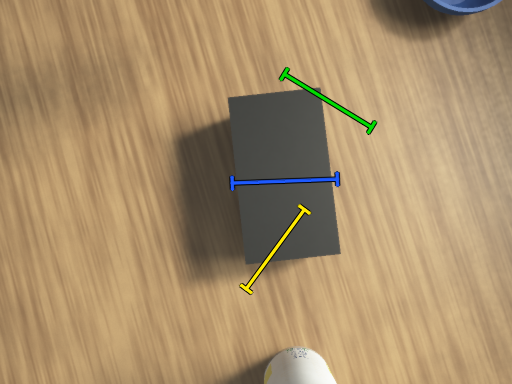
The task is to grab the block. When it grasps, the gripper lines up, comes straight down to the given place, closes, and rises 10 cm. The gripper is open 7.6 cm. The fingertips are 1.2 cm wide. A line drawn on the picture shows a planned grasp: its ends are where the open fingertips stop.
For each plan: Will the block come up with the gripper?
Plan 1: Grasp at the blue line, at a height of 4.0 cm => Yes
